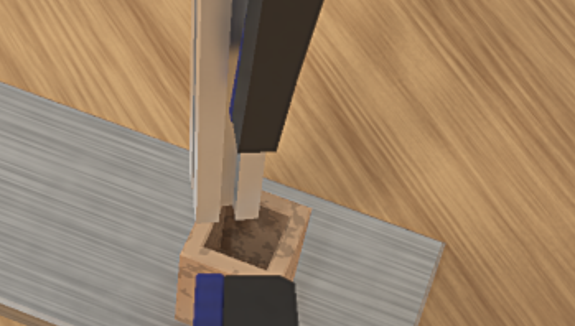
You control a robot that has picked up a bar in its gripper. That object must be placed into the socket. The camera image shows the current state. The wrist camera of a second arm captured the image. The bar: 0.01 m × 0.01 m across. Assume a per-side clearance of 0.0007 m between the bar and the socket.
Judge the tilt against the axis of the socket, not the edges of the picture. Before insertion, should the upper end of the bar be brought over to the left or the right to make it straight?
right

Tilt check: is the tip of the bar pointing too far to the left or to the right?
right

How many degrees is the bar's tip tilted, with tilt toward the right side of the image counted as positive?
2°

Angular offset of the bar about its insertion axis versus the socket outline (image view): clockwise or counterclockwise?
counterclockwise

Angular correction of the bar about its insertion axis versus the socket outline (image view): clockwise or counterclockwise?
clockwise

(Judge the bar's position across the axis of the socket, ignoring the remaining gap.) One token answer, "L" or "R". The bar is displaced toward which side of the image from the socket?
L

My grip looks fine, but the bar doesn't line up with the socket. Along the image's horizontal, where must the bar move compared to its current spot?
To the right of it.

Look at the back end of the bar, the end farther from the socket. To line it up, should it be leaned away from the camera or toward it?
Away
